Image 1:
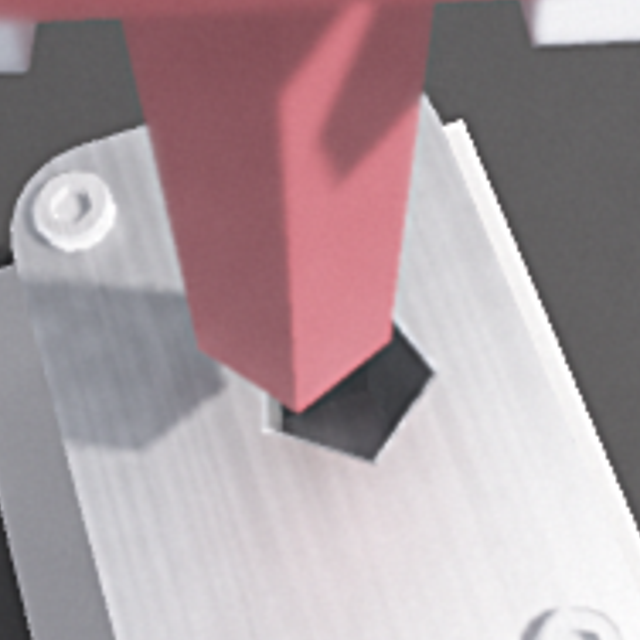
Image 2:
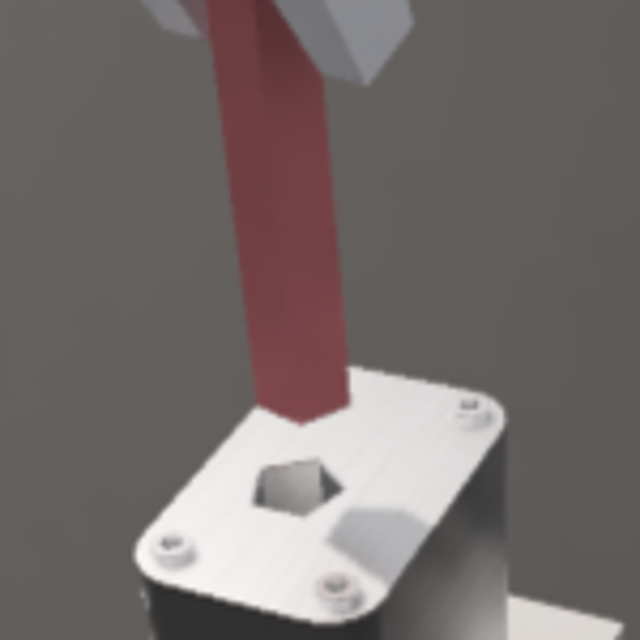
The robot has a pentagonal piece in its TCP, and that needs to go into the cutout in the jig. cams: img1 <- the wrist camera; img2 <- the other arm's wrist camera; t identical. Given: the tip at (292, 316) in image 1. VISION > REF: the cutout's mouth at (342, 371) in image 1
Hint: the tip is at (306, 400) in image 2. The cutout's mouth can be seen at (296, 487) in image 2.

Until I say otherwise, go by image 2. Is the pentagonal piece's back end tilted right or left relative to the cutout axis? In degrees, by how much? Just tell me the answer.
0 deg
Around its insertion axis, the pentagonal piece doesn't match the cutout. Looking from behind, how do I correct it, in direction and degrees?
Counter-clockwise by 16°
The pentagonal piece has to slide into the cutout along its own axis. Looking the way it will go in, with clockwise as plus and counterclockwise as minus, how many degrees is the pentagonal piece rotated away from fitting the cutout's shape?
+16°
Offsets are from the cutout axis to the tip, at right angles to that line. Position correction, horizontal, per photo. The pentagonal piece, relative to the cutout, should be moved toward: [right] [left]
Left
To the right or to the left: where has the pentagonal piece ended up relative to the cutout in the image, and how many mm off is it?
To the right, 2.6 mm
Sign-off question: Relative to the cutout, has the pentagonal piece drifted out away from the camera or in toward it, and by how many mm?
In toward the camera, 1.9 mm
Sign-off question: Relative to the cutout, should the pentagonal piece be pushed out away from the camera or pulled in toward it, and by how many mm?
Out away from the camera, 1.9 mm
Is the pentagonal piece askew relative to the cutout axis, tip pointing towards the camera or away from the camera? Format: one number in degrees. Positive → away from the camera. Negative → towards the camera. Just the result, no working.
-1
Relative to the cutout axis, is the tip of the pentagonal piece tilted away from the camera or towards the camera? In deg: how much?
1 deg towards
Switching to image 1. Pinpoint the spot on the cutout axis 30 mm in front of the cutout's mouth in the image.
(336, 221)
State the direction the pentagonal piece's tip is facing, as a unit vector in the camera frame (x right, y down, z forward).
[0.03, 0.45, 0.89]
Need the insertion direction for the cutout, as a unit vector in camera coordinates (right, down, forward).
[0.06, 0.46, 0.89]
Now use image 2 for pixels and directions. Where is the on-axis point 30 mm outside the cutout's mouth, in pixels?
(275, 296)
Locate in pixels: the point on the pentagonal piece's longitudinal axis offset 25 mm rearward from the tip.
(288, 228)
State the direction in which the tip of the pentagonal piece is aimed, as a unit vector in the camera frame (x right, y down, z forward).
[0.09, 0.76, 0.64]
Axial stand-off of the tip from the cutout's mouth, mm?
15.1 mm
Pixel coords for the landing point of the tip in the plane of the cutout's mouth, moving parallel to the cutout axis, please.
(315, 493)
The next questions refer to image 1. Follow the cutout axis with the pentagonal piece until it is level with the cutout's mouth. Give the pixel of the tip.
(300, 381)
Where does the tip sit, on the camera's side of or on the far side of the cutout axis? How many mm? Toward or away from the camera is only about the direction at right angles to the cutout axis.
0.5 mm to the camera's side
